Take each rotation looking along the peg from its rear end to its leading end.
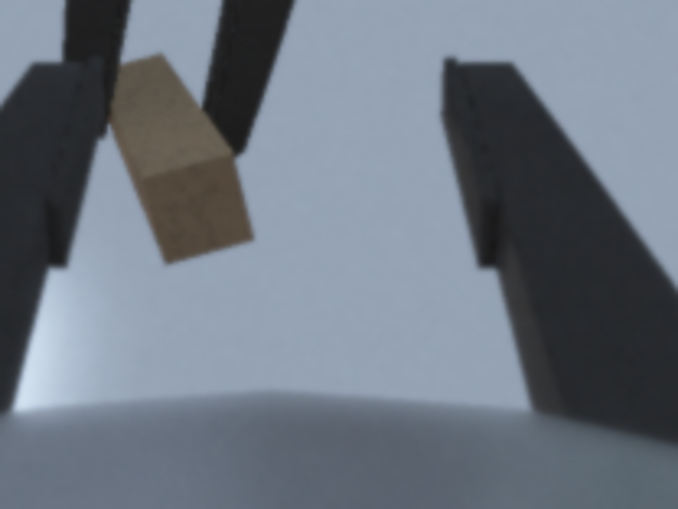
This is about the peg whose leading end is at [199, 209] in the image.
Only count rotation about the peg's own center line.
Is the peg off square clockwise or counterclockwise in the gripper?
clockwise
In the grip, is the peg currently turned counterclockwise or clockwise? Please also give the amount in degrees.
clockwise, 24.8 degrees
